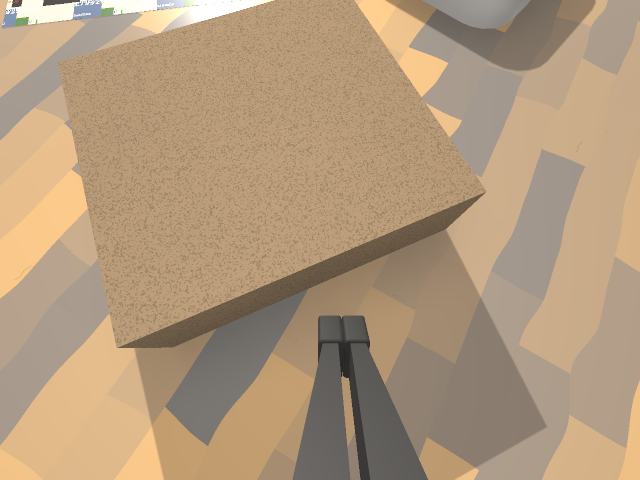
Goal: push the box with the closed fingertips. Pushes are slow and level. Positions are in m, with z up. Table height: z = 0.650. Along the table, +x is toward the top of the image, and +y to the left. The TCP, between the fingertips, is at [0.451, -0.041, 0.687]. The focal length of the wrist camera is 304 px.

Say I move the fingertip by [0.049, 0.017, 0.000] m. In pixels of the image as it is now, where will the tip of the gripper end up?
[302, 227]

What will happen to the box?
It slides along with almost no turn.

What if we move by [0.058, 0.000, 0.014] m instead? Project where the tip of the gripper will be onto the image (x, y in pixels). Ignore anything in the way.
[340, 197]

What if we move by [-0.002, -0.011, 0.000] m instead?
[365, 336]
